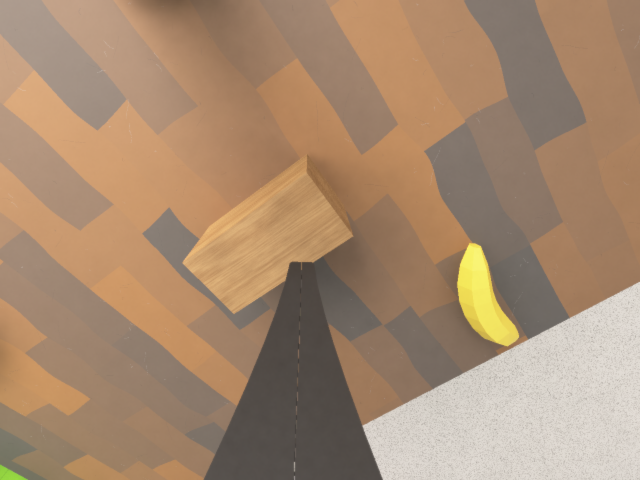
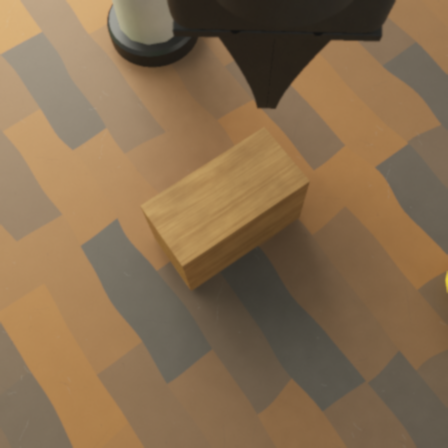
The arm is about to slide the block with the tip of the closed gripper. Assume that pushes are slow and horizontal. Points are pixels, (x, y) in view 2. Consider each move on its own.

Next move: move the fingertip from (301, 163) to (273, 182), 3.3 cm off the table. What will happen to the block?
It slides along with almost no turn.

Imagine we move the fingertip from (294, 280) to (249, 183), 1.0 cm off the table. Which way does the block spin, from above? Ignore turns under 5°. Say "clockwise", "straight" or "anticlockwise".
anticlockwise

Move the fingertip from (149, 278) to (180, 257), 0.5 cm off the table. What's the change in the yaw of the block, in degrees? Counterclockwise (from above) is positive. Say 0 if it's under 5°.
0

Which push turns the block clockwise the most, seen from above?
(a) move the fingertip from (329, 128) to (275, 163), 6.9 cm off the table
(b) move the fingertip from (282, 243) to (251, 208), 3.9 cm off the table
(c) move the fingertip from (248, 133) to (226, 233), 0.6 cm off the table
(c)
